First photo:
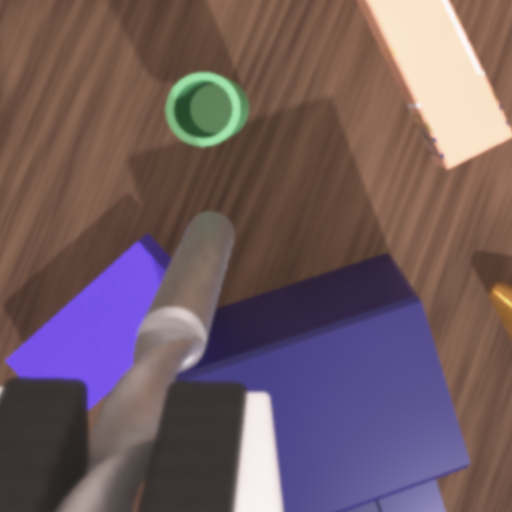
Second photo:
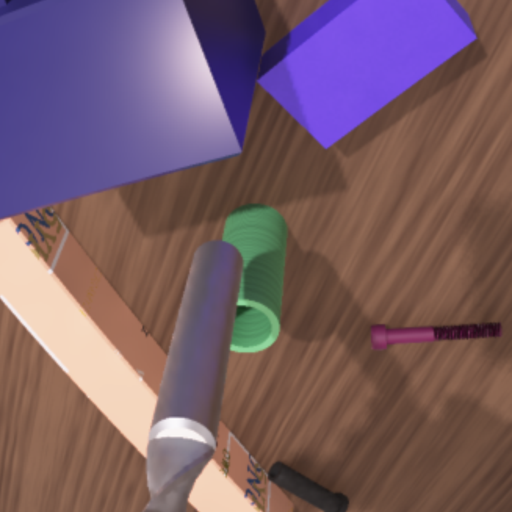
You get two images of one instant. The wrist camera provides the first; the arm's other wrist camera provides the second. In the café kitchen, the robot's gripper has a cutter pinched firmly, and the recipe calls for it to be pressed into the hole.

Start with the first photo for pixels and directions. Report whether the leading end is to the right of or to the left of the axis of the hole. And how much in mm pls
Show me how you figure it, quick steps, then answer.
Leading end at (210, 233), hole at (203, 109)
Gap along the axis ≈ 7.6 mm
Pushed straight in, it lands at (214, 227)
Its miss has a component of 12.4 px to the right
Scale that way ≈ 5.31 px/mm
Offset = 12.4 / 5.31 = 2.3 mm
Answer: Right, 2.3 mm
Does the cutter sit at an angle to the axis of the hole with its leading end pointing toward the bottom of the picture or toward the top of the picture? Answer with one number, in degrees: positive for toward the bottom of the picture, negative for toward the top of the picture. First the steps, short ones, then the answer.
Leading end at (210, 233)
50 mm back along its center line: (165, 354)
If it were straight, that would be at (170, 297)
The difference has a component of 57.7 px toward the bottom of the picture
At about 8.33 px/mm, that's 57.7 / 8.33 = 6.9 mm
Its back end leans asin(6.9 / 50) = 8° that way, so its leading end points toward the top of the picture
Answer: -8
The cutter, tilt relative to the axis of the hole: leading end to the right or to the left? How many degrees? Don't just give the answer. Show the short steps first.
Leading end at (210, 233)
50 mm back along its center line: (165, 354)
If it were straight, that would be at (170, 297)
The difference has a component of 4.9 px to the left
At about 8.4 px/mm, that's 4.9 / 8.4 = 0.6 mm
Its back end leans asin(0.6 / 50) = 1° that way, so its leading end points to the right
Answer: Right, 1°
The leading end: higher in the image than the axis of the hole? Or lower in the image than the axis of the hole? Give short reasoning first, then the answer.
Leading end at (210, 233), hole at (203, 109)
Gap along the axis ≈ 7.6 mm
Pushed straight in, it lands at (214, 227)
Its miss has a component of 118.0 px toward the bottom of the picture
Scale that way ≈ 5.25 px/mm
Offset = 118.0 / 5.25 = 22.5 mm
Answer: Lower
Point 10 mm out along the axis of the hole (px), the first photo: (197, 109)
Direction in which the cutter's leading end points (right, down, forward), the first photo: [-0.08, -0.10, 0.99]
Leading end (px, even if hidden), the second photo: (218, 259)
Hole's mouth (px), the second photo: (243, 326)
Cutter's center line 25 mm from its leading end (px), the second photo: (200, 346)
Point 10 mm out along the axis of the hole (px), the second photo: (239, 363)
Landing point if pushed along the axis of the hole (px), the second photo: (223, 233)
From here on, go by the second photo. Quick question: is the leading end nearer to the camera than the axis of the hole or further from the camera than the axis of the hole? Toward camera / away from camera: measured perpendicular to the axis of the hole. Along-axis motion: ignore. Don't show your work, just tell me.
Nearer
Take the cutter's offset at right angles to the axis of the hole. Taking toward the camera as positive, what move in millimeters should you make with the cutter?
-21.7 mm
